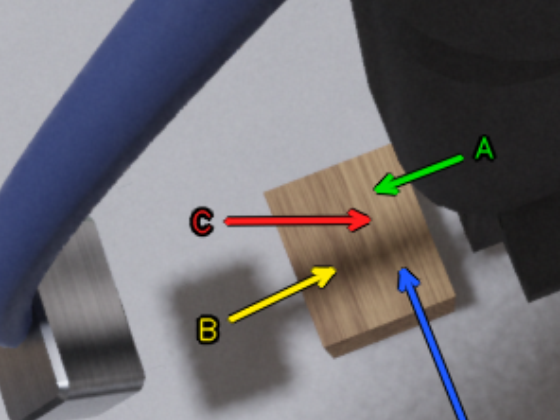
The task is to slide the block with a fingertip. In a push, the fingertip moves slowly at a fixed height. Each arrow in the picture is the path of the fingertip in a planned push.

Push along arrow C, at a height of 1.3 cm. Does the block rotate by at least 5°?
Yes
